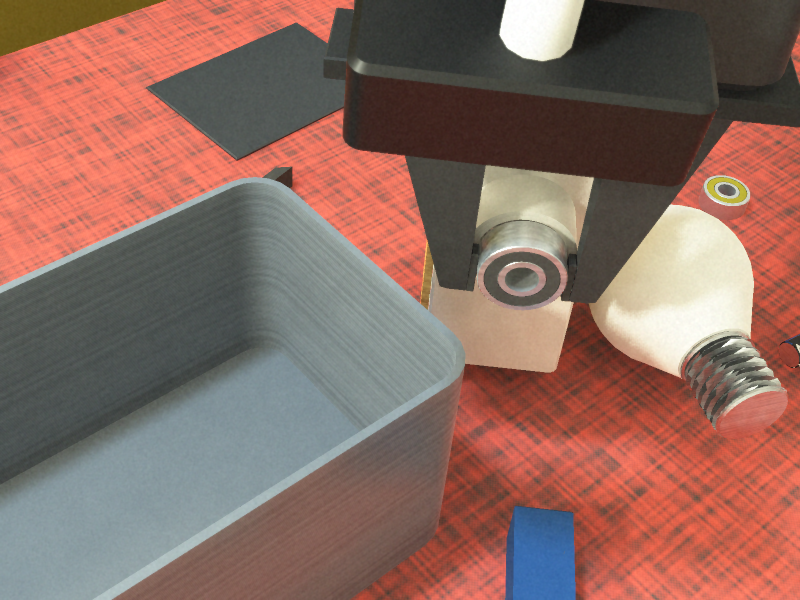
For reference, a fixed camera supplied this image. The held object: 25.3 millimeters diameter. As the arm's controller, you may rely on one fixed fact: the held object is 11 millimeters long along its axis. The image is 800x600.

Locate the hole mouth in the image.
(521, 253)
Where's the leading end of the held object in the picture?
(522, 253)
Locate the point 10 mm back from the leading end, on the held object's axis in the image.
(521, 278)
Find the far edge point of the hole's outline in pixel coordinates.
(520, 285)
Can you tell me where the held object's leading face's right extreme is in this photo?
(566, 254)
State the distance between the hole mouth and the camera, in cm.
31.8 cm
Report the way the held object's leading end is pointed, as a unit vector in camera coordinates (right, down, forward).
[0.08, -0.71, 0.69]
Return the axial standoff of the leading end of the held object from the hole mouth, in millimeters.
1.7 mm
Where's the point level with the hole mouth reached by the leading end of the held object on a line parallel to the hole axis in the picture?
(522, 249)
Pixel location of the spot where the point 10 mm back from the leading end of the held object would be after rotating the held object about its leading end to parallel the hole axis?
(521, 278)
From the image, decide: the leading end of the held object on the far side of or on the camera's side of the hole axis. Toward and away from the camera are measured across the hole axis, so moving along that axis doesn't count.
Camera's side
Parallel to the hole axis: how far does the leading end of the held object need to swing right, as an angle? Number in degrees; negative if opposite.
0
